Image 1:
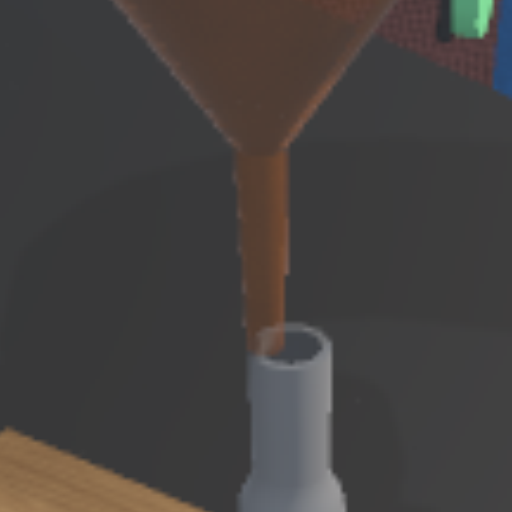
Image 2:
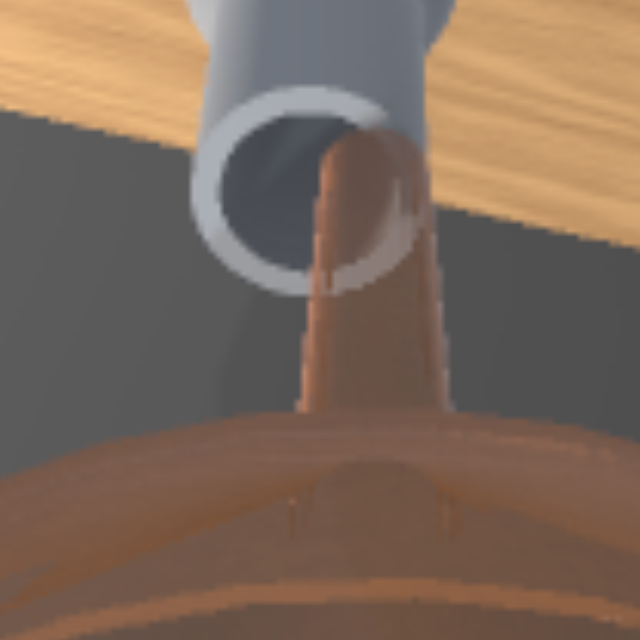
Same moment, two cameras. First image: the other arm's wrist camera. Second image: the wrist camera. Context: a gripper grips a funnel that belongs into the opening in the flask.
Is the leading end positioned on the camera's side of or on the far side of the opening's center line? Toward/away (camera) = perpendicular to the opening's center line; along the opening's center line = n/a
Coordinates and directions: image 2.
Camera's side
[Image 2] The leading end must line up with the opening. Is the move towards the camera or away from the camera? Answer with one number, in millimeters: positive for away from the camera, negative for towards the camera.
1.6
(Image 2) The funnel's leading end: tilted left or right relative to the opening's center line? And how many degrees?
0°
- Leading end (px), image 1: (265, 345)
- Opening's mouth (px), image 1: (289, 346)
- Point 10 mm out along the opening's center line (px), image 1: (289, 301)
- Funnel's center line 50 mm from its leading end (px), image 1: (258, 89)
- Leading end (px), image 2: (375, 176)
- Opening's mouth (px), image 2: (310, 193)
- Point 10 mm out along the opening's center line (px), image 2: (306, 265)
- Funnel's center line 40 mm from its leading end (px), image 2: (375, 512)
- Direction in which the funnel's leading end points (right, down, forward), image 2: [0.00, -0.47, 0.88]
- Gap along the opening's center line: 0.2 mm
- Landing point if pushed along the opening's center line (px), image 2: (375, 175)
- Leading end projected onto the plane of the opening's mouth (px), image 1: (265, 346)
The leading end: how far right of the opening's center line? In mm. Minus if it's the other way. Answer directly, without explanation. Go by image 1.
-4.8
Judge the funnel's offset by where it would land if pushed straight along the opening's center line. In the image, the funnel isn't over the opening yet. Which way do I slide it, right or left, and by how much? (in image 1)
Right, 4.8 mm
